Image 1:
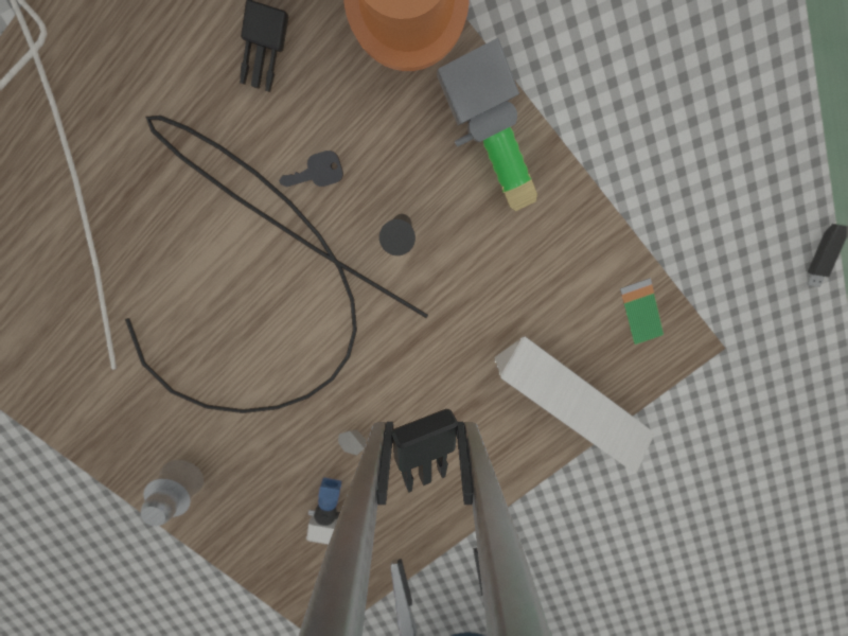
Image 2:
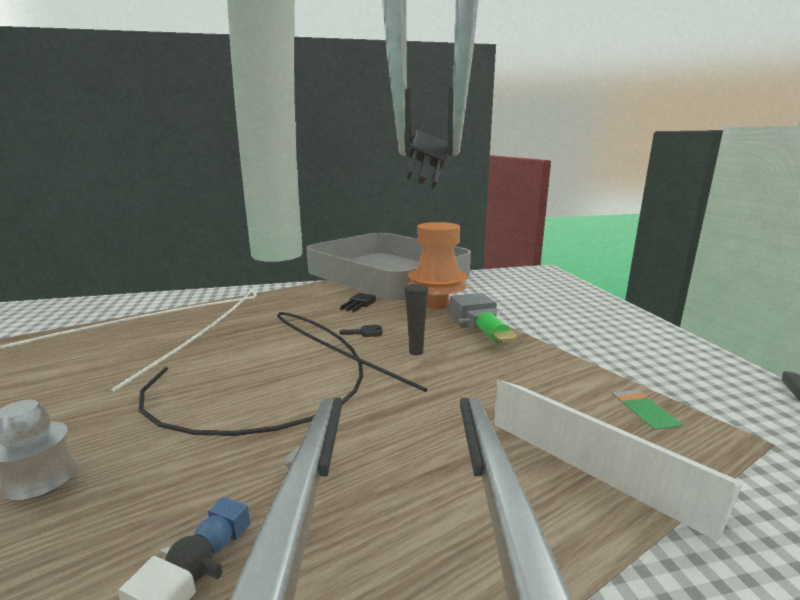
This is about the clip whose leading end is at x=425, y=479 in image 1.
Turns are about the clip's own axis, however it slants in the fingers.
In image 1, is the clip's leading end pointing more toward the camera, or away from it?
away

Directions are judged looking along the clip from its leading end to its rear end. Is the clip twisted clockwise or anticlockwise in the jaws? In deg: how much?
24° clockwise

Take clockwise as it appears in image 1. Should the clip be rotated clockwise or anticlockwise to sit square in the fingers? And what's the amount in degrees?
24° clockwise

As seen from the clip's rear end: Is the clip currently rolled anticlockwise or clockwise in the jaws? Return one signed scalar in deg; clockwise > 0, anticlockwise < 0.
-24
